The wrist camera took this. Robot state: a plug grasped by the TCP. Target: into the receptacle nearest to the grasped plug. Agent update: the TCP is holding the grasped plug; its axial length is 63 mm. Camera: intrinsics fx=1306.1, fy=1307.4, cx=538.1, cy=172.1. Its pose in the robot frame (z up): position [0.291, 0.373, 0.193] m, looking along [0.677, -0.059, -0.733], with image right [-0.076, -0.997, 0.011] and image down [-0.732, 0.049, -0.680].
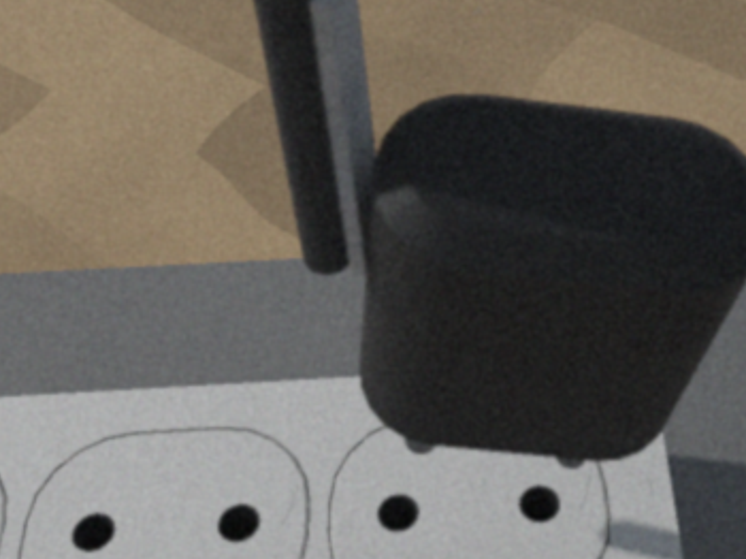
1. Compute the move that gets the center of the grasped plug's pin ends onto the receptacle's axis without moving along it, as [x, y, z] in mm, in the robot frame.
[-0.1, 3.8, 0.0]

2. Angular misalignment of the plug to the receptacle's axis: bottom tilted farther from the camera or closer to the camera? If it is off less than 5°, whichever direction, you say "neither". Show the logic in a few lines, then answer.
Bottom at (495, 447)
50 mm back along its center line: (557, 246)
If it were straight, that would be at (489, 179)
The difference has a component of 62.9 px closer to the camera
At about 7.84 px/mm, that's 62.9 / 7.84 = 8.0 mm
Its tail end leans asin(8.0 / 50) = 9° that way, so its bottom points farther from the camera
So: Farther

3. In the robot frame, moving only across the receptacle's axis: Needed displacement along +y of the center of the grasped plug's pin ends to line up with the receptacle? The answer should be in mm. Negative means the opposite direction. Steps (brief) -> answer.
Move right ≈ -3.8 mm, along [-0.01, -1.00, 0.00]
Move farther from the camera ≈ -0.1 mm, along [1.00, -0.01, 0.00]
y: -3.8 × -1.0 + -0.1 × -0.01 = 3.8 mm
So: +3.8

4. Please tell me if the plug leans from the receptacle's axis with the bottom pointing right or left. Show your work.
Bottom at (495, 447)
50 mm back along its center line: (557, 246)
If it were straight, that would be at (489, 179)
The difference has a component of 64.1 px right
At about 10.36 px/mm, that's 64.1 / 10.36 = 6.2 mm
Its tail end leans asin(6.2 / 50) = 7° that way, so its bottom points left
So: Left

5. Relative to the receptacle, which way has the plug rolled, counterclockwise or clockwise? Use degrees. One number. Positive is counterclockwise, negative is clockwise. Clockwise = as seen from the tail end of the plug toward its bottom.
-6

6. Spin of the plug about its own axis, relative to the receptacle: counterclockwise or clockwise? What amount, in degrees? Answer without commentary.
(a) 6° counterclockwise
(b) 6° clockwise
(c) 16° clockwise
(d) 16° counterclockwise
b

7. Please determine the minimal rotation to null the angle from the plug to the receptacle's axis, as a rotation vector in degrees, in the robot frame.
[-7, 9, 0]
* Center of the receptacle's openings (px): (469, 508)
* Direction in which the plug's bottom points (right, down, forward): [-0.14, 0.55, 0.82]
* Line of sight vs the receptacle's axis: 28°
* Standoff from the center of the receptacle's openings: 15.0 mm
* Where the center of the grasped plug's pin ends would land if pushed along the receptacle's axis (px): (497, 505)
